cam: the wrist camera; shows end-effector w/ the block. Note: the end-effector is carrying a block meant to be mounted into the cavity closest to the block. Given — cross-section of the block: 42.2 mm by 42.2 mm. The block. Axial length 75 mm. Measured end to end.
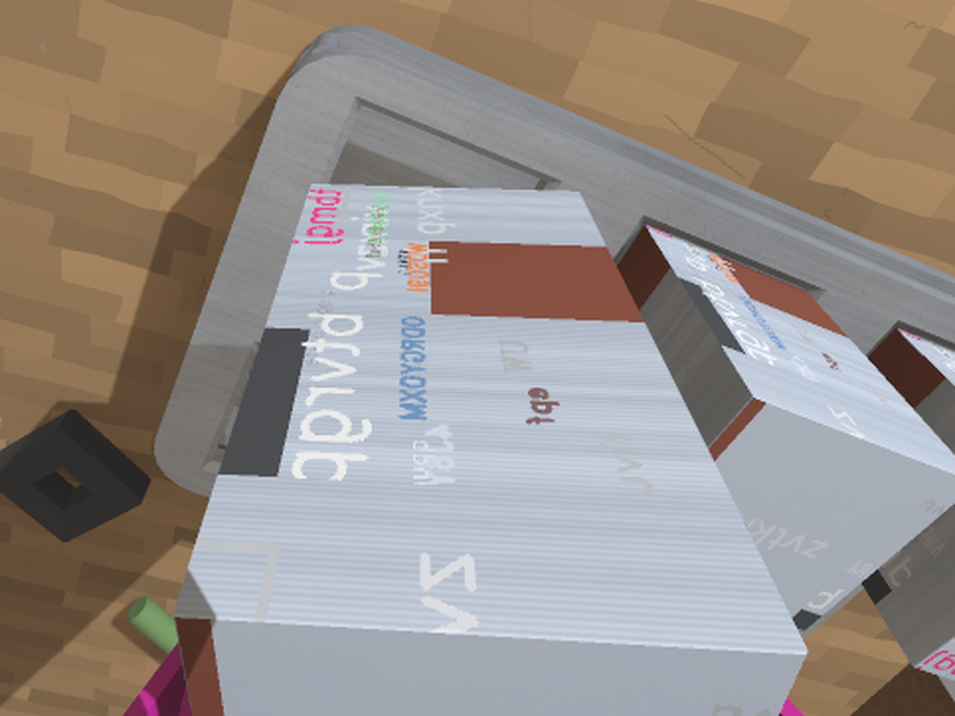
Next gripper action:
Turn the block 22° clockwise, as seen from its rear end. Shift the block 4 mm to the left and 6 mm further from the camera. Then push it straight in.
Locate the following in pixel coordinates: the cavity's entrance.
(414,231)
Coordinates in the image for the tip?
(437,300)
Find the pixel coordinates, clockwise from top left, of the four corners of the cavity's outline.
(360,108), (549,185), (460,337), (290,274)
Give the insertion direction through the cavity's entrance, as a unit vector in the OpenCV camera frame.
[0.05, -0.48, 0.88]
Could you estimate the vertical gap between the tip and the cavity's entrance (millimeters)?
37
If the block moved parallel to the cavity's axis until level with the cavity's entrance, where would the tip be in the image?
(430,206)
